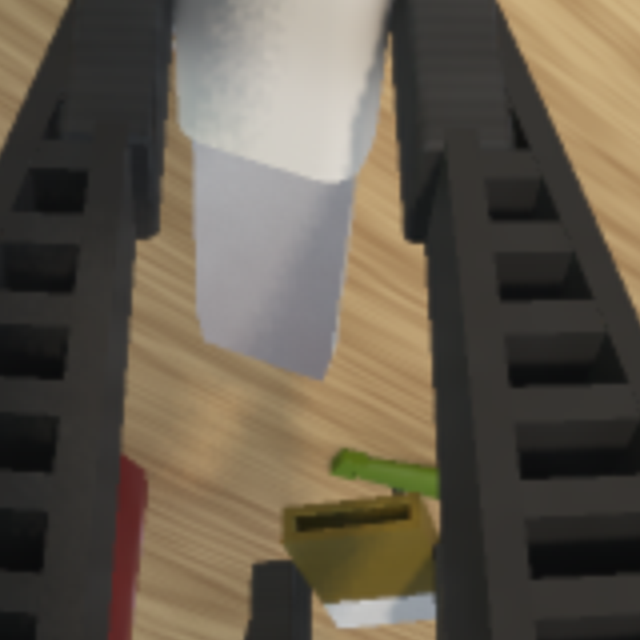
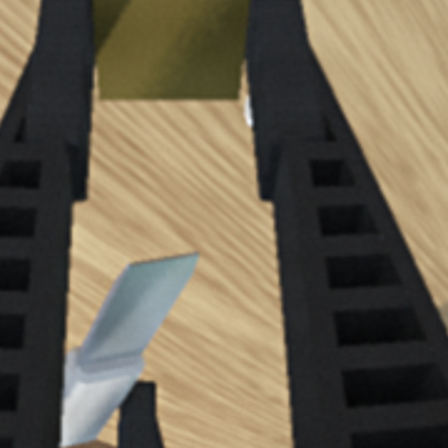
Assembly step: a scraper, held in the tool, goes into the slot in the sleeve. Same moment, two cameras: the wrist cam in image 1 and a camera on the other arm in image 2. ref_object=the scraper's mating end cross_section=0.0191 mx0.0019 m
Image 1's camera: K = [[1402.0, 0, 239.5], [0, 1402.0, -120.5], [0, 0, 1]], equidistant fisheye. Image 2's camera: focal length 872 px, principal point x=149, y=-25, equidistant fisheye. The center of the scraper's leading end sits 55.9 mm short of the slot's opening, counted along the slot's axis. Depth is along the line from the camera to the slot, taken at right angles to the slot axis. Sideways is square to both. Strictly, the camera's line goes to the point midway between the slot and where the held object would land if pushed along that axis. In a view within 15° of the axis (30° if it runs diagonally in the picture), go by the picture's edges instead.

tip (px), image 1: x=264, y=358
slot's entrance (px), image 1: x=350, y=517
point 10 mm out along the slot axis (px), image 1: x=337, y=494
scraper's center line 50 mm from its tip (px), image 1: x=275, y=136
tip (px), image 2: x=164, y=258
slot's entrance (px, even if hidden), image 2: x=168, y=86
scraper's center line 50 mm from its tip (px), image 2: x=108, y=356
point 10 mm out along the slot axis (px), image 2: x=167, y=124
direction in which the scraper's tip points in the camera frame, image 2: [0.28, -0.76, -0.58]
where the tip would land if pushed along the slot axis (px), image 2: x=169, y=86
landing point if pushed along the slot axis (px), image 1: x=350, y=518
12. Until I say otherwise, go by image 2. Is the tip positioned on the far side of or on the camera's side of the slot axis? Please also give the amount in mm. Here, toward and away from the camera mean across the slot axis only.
0.0 mm
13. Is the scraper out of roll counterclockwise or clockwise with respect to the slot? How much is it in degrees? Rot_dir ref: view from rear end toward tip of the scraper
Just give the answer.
clockwise, 21°
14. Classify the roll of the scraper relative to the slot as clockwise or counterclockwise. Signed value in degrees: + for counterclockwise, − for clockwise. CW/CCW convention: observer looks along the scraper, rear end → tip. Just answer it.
-21
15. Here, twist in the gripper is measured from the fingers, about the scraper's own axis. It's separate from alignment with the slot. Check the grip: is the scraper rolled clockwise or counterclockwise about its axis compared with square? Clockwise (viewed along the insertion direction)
clockwise
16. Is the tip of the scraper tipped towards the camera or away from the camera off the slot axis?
away
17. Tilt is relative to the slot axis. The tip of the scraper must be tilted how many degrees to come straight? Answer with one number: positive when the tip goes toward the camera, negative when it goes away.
+2°
